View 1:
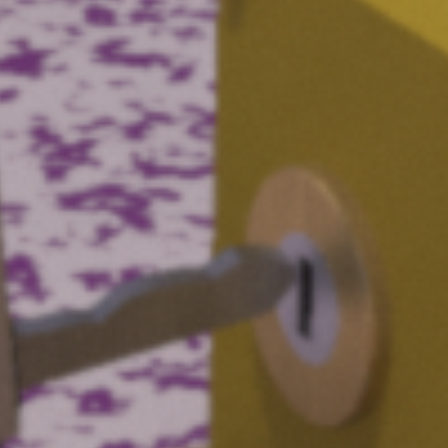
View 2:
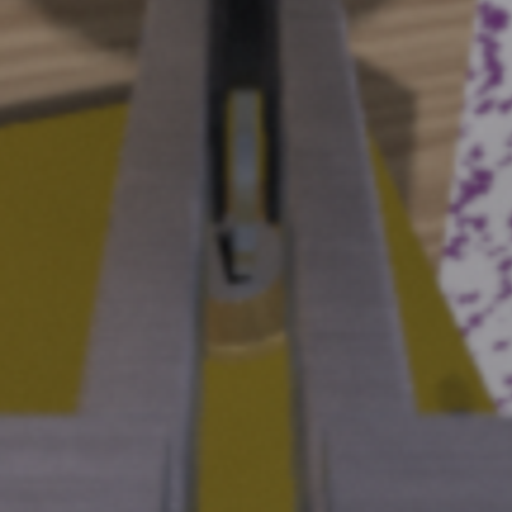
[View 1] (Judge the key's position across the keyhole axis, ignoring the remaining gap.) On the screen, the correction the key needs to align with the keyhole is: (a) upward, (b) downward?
(b) downward
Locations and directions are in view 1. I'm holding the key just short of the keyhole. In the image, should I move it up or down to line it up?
down
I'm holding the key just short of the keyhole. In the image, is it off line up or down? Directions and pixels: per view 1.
up
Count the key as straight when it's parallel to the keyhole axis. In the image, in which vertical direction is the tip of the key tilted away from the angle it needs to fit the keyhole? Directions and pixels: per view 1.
Up
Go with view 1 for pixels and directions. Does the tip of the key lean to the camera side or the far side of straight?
It leans to the camera side, by 8°.
